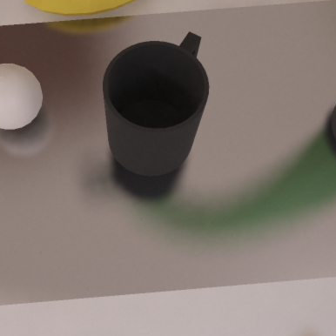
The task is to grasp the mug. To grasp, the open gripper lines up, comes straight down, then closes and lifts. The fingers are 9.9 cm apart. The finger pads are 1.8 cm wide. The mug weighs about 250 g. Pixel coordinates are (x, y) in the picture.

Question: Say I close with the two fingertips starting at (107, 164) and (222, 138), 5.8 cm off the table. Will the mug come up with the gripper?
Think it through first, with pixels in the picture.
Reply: Way in: clear.
The fingers overlap it by 4.0 cm from their tips.
They meet a corner or a slope.
That's too steep for friction to hold.
Answer: No.
